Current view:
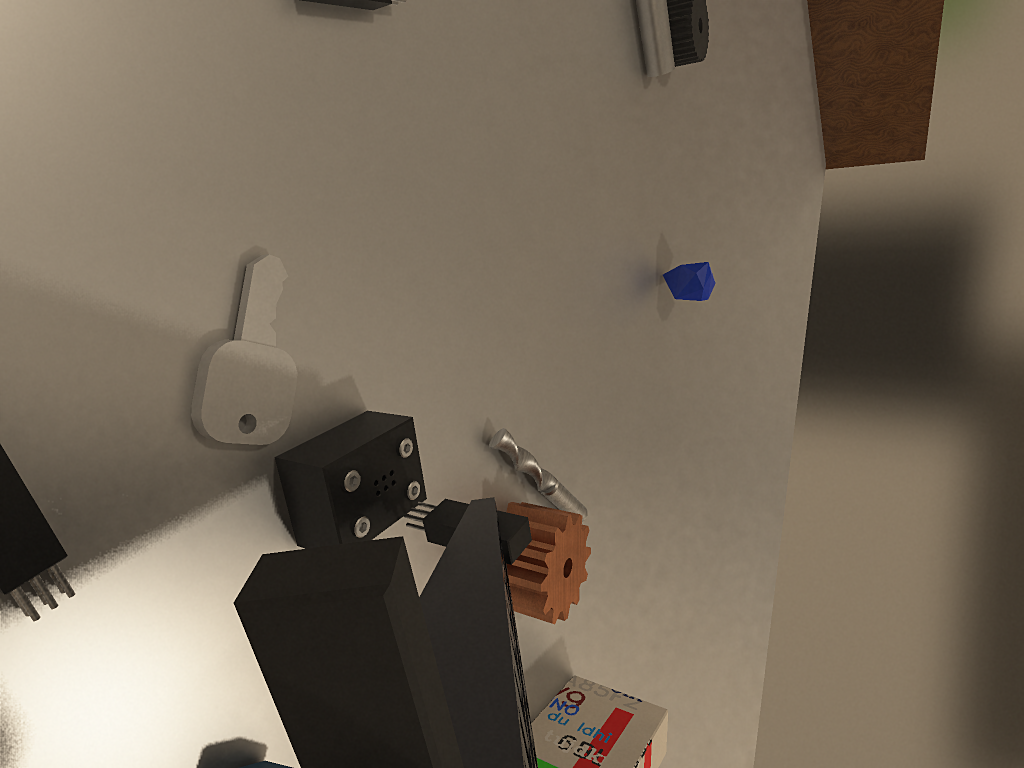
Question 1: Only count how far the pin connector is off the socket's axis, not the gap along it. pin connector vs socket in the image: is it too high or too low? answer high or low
low
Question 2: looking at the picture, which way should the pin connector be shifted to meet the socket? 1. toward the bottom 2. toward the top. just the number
2
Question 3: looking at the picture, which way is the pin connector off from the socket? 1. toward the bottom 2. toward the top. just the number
1
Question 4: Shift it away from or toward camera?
Toward
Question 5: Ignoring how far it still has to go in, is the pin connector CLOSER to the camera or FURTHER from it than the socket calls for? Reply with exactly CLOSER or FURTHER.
FURTHER
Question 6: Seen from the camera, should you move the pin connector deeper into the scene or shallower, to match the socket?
Shallower
